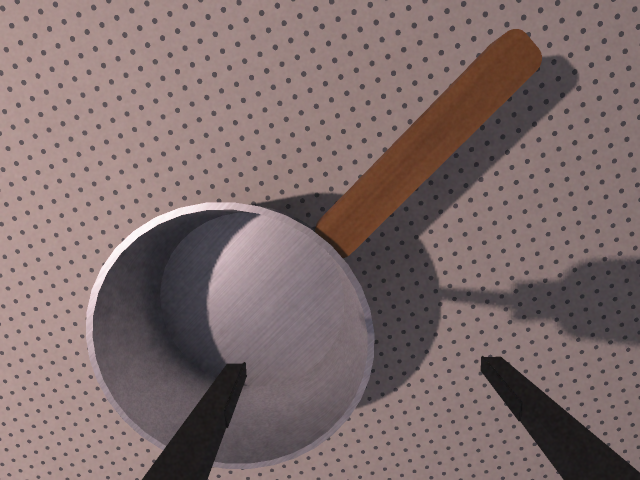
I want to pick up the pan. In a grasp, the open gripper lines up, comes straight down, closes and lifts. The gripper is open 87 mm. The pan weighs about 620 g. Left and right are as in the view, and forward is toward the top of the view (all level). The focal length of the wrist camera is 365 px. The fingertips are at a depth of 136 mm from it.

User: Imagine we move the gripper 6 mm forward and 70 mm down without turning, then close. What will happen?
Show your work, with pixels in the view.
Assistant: Open fingertips: [272, 290] and [429, 286]
Their height above the table: 42 mm
Way in: clear.
The fingers overlap it by 21 mm from their tips.
Width at the pads: 7 mm
Once gripped, the pads press on it about 15° from head-on.
Weight: about 620 g
Center of mass: [254, 307], 64 mm horizontally from the middle of where it's gripped
That's more twist than the pads can resist.
Answer: It swings in the fingers, since they grip too far from its center of mass.

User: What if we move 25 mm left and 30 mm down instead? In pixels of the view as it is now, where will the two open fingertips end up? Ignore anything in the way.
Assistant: [204, 332] and [396, 327]

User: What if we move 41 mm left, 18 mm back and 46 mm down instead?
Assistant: [187, 351] and [358, 346]

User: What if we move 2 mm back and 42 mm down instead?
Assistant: [264, 325] and [444, 320]

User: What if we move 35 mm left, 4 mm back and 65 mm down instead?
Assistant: [208, 310] and [366, 306]
